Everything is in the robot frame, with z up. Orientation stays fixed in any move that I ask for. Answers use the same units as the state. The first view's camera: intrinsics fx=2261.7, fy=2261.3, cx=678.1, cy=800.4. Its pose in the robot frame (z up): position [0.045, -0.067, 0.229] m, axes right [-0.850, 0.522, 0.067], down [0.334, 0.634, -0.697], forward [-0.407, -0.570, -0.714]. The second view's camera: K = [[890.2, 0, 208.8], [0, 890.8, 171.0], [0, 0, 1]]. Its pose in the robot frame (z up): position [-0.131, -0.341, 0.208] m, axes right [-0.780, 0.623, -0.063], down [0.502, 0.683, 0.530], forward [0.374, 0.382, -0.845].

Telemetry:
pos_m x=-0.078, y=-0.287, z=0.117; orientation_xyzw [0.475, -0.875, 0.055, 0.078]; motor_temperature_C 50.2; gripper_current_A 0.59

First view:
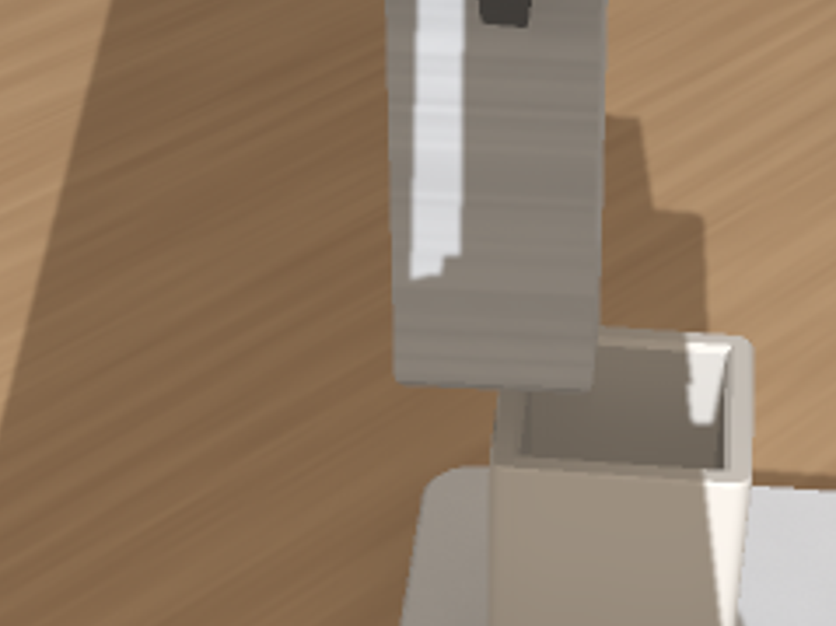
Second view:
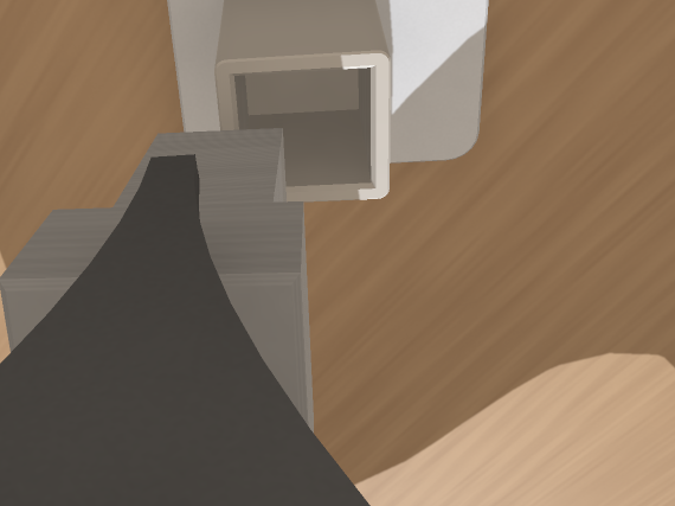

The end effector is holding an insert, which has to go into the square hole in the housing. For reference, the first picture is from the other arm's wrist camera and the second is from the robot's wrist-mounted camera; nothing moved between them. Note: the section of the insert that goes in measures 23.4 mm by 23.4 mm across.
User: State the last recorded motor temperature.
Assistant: 50.2 C
